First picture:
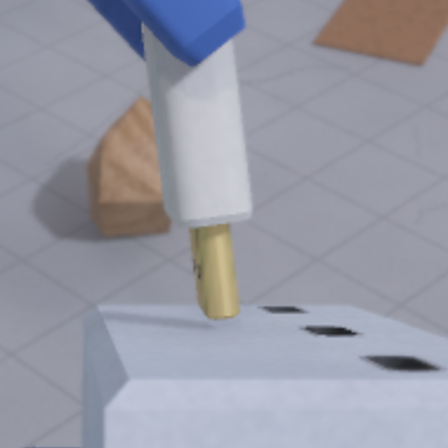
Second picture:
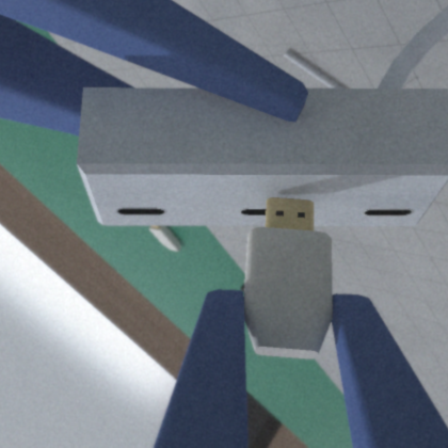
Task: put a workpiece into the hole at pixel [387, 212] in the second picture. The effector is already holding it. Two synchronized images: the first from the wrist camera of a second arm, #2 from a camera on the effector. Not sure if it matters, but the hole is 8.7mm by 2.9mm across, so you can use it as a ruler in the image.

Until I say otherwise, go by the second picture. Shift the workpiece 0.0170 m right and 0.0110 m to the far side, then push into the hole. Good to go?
Not yet. Tilt the workpiece's back end 3 deg right and 8 deg to the far side, pivoting on its leading end. Then make that move, and guide it straight in.
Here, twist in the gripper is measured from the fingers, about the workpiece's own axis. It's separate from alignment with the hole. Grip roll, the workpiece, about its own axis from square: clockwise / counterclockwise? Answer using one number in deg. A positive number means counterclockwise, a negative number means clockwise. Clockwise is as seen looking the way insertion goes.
0
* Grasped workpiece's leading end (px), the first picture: [219, 311]
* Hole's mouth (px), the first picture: [283, 310]
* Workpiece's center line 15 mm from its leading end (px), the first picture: [193, 106]
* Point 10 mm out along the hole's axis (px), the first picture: [283, 192]
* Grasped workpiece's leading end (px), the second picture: [290, 201]
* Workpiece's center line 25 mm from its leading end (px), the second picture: [286, 337]
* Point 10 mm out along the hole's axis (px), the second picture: [393, 263]
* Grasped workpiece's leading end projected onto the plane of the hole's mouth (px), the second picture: [289, 195]
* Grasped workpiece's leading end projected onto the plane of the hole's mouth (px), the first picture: [218, 327]
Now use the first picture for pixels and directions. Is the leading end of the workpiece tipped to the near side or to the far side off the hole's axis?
Far side
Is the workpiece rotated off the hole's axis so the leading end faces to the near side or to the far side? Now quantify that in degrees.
Far side, 5 deg
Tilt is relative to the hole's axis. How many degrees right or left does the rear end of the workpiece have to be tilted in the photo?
7° right.
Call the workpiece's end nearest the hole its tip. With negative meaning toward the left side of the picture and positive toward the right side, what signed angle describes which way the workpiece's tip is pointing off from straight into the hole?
+7°
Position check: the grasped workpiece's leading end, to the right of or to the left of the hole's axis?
Left
